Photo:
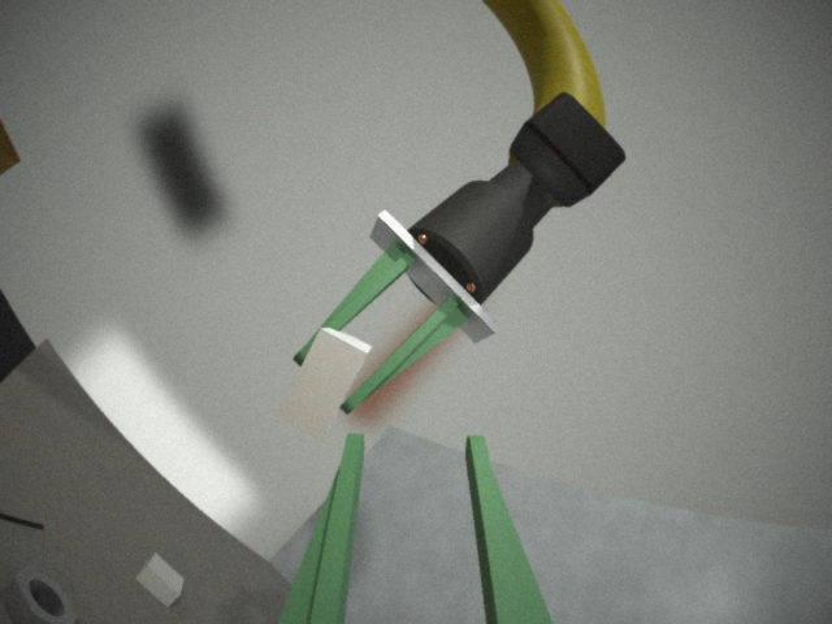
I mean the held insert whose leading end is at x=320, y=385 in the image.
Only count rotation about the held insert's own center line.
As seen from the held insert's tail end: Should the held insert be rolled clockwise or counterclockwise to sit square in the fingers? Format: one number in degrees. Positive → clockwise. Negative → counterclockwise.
-18
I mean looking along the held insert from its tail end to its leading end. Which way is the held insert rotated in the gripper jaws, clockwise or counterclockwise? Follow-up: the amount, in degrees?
Clockwise, 18°
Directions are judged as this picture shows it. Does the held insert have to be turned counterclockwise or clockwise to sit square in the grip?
Clockwise
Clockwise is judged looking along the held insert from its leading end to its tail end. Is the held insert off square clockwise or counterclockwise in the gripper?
Counterclockwise
